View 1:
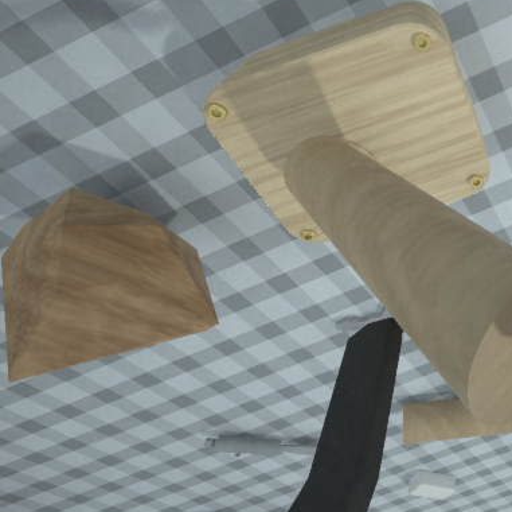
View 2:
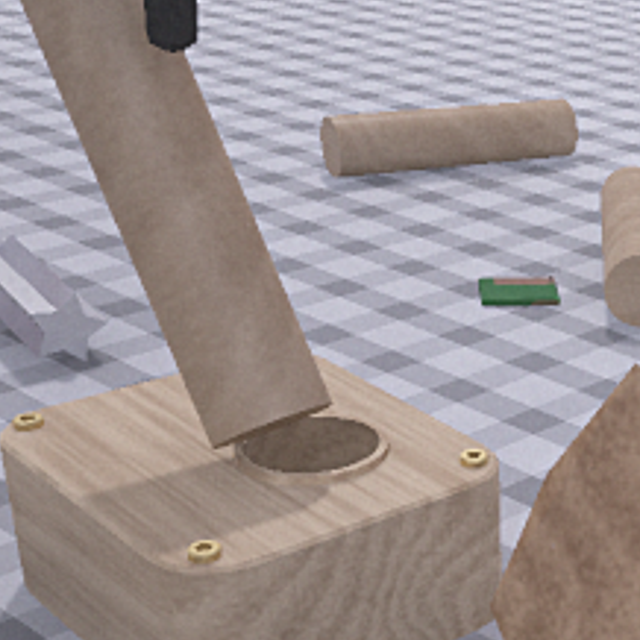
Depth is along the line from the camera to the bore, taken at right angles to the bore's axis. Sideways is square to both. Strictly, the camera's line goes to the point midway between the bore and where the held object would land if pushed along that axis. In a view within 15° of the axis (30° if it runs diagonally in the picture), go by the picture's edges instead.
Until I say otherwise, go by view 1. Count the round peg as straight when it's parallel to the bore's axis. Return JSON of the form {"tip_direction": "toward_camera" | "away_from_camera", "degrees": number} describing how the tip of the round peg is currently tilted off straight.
{"tip_direction": "away_from_camera", "degrees": 25}
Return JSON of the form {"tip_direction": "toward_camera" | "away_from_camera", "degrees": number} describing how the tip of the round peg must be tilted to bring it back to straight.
{"tip_direction": "toward_camera", "degrees": 25}
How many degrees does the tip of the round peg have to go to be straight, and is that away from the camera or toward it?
25°, toward the camera
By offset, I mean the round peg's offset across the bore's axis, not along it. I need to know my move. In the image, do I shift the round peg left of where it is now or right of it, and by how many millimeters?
Right of it, 4.7 mm
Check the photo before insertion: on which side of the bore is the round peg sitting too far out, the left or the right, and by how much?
The left, 4.7 mm
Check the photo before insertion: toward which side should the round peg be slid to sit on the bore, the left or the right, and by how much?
The right, 4.7 mm
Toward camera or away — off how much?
4.3 mm toward the camera.
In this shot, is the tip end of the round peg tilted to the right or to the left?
It's tilted to the left.
